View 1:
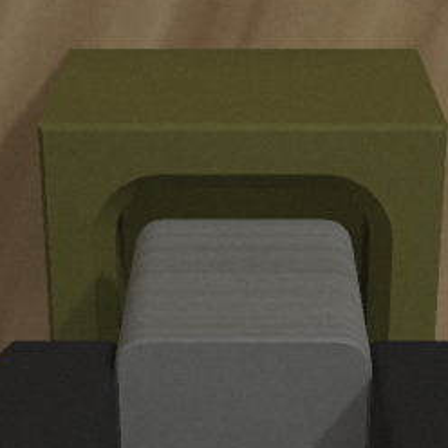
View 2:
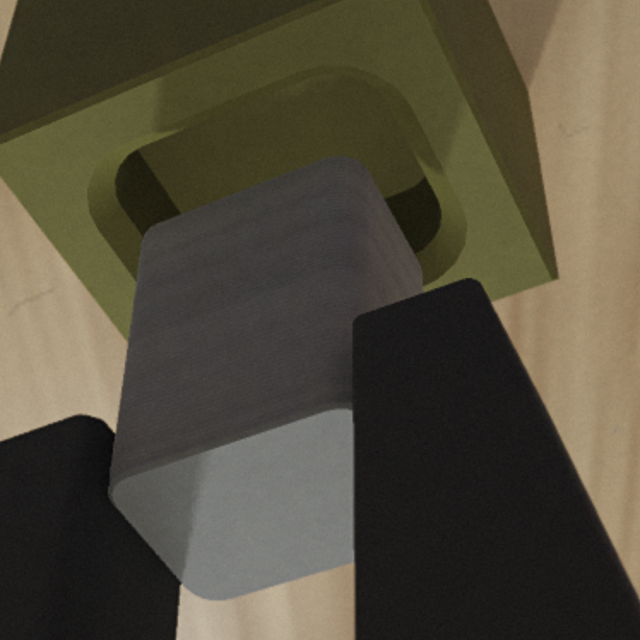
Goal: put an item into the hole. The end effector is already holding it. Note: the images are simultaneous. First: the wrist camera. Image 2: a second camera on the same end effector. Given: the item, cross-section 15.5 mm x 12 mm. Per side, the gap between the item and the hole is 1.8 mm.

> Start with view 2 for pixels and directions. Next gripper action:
It's lined up and straight, so guide it straight in.
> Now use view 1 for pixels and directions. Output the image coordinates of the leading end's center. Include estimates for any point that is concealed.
(243, 296)
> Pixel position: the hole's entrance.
(242, 294)
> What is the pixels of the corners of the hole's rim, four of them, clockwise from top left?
(111, 195), (373, 195), (365, 387), (119, 387)
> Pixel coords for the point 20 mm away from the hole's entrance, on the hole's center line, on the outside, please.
(242, 412)
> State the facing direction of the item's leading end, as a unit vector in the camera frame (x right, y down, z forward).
[0.00, -0.45, 0.89]
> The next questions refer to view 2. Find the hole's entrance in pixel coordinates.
(279, 218)
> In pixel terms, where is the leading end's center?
(283, 257)
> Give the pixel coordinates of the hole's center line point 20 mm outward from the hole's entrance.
(270, 442)
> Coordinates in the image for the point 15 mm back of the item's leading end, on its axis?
(277, 426)
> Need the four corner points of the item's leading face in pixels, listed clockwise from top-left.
(130, 231), (354, 144), (431, 282), (220, 357)
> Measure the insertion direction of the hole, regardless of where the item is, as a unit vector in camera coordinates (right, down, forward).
[0.00, -0.71, 0.71]
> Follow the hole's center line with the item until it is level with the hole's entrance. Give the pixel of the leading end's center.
(284, 229)
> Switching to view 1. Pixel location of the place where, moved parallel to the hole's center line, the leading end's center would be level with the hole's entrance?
(243, 281)
